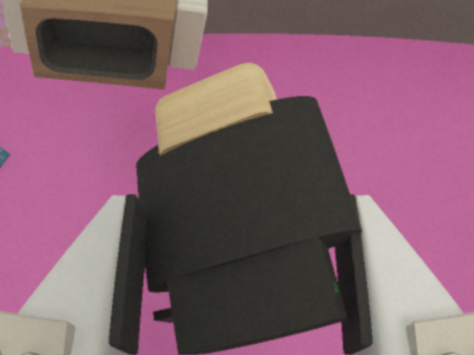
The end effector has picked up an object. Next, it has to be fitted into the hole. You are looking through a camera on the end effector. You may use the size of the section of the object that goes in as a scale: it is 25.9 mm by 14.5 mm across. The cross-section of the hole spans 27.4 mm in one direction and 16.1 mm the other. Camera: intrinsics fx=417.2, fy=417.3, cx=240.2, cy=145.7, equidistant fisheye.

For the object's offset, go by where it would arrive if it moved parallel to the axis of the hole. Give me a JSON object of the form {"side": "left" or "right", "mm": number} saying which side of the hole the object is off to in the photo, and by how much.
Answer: {"side": "right", "mm": 29}
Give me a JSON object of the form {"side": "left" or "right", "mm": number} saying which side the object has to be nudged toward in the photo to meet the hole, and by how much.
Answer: {"side": "left", "mm": 29}
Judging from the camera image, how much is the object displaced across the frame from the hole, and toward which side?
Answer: 29 mm toward the right
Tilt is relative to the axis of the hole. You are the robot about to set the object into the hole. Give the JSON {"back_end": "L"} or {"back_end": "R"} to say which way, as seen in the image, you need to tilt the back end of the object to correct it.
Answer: {"back_end": "L"}
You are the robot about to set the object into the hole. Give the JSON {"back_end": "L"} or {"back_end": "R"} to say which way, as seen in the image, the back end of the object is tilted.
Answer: {"back_end": "R"}
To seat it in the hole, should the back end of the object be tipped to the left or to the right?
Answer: left
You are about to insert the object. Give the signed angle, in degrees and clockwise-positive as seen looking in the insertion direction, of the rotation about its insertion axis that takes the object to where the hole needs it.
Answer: +34°
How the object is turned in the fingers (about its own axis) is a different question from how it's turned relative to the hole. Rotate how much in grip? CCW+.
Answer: -21°
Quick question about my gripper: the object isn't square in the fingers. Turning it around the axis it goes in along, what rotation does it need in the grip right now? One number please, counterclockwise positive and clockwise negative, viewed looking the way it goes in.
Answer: -21°
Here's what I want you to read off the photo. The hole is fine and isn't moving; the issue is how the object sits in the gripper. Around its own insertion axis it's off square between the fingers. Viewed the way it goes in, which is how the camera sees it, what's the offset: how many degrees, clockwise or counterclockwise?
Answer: 21 degrees counterclockwise
